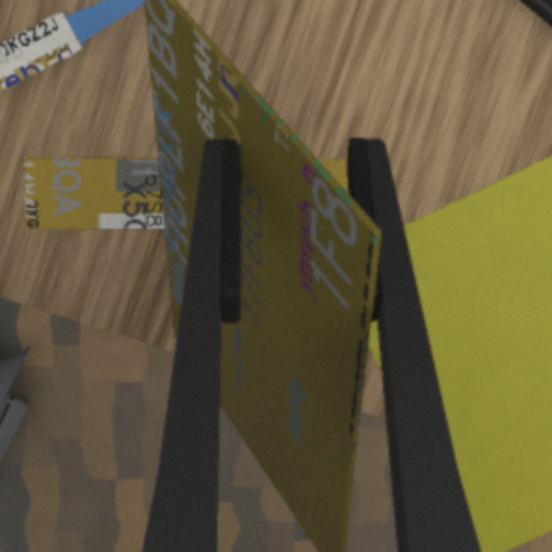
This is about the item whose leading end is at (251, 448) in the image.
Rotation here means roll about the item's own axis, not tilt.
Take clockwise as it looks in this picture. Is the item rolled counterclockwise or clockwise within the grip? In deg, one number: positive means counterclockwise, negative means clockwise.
31
